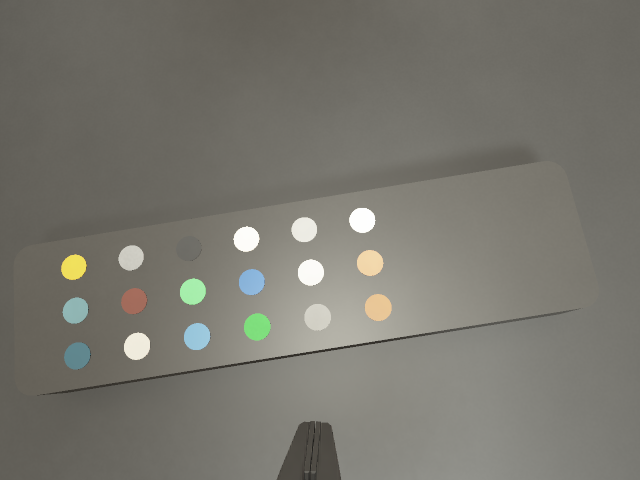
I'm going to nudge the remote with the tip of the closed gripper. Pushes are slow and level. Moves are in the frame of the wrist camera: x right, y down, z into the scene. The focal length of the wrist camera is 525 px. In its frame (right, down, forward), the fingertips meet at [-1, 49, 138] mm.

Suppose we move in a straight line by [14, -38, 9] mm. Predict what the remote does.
It slides, and turns counterclockwise by about 15° (seen from above).

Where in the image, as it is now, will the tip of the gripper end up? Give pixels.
[365, 281]
